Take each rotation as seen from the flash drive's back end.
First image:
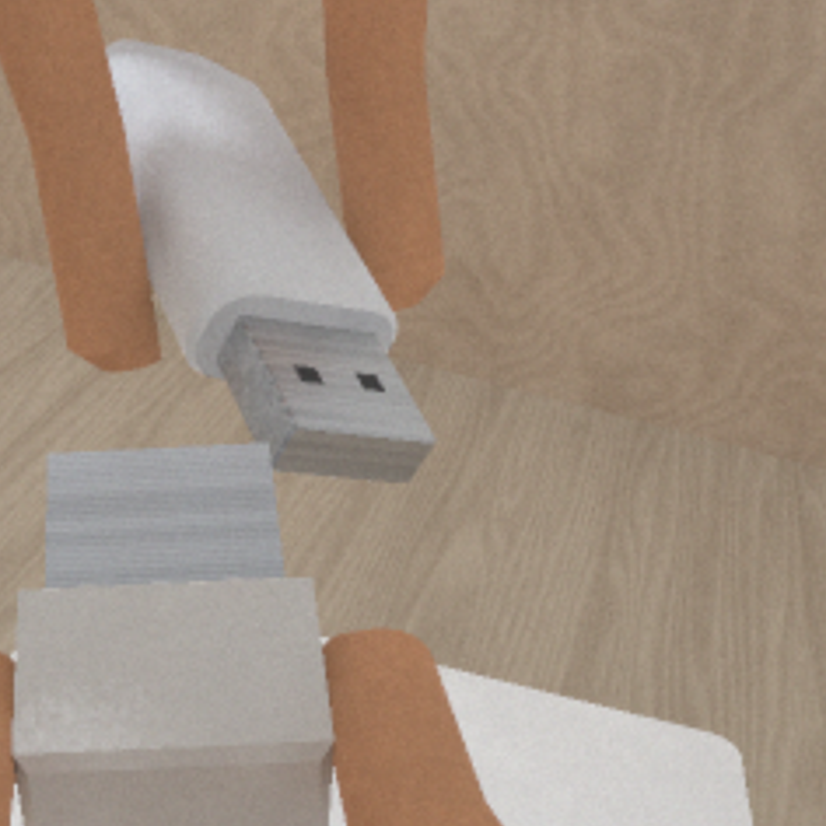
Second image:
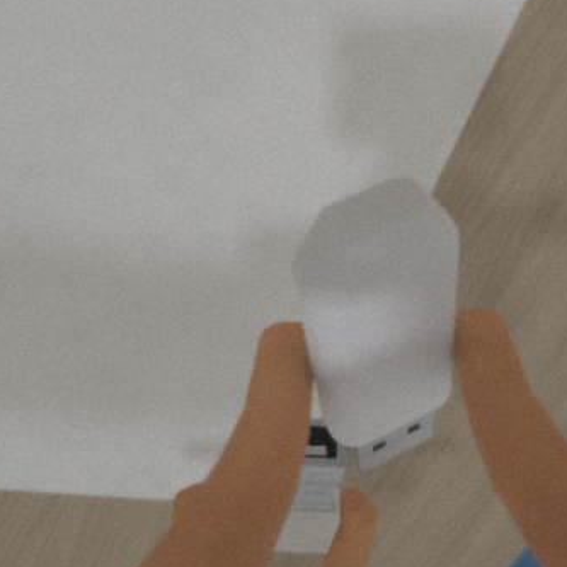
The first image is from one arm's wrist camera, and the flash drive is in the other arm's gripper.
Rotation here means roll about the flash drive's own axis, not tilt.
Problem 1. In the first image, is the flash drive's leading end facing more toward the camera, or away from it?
Toward
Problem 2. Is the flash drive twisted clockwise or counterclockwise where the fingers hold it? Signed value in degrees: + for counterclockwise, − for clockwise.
24.8
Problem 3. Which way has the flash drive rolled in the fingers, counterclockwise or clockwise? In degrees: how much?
Counterclockwise, 24.8°
